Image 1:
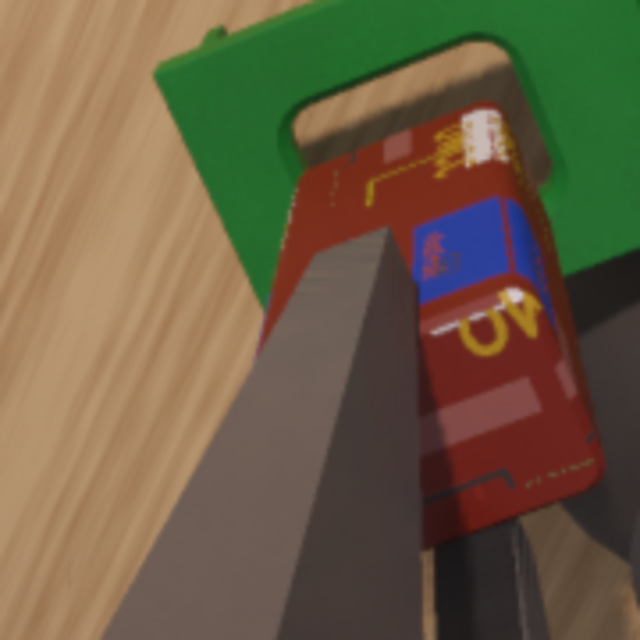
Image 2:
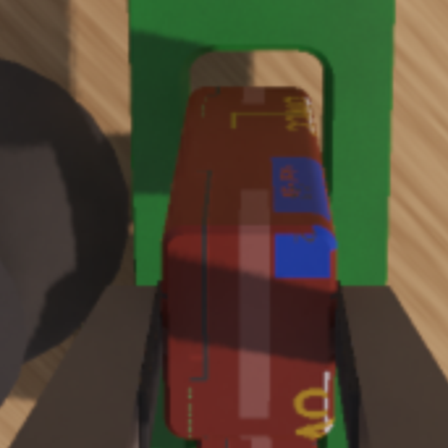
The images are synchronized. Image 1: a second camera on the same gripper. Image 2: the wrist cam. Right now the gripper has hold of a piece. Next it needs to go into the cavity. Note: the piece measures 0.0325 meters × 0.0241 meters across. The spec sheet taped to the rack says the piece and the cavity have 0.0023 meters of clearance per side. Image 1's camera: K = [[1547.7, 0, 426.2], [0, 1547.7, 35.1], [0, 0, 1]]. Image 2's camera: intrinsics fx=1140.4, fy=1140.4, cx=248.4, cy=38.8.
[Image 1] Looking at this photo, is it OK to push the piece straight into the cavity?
Yes. It's lined up and straight, so push it straight in.
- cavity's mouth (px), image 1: [423, 160]
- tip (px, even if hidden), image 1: [424, 206]
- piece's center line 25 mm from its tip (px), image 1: [424, 272]
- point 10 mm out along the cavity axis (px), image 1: [423, 180]
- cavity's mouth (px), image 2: [256, 138]
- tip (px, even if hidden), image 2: [249, 164]
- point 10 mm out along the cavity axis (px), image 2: [256, 153]
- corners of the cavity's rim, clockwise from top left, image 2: [188, 54], [325, 54], [322, 219], [190, 219]
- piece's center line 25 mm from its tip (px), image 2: [249, 212]
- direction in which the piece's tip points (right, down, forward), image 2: [0.00, -0.23, 0.97]
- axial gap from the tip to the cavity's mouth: 0.0173 m
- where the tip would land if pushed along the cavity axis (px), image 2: [249, 136]
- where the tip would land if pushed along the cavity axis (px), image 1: [424, 169]
